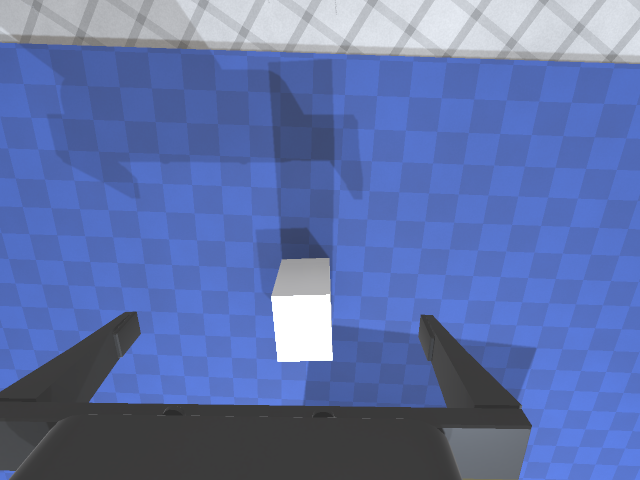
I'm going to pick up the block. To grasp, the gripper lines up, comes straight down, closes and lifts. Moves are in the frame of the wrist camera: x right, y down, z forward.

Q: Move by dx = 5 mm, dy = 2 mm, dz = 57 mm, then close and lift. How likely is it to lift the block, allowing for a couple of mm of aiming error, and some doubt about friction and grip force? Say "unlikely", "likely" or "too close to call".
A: likely
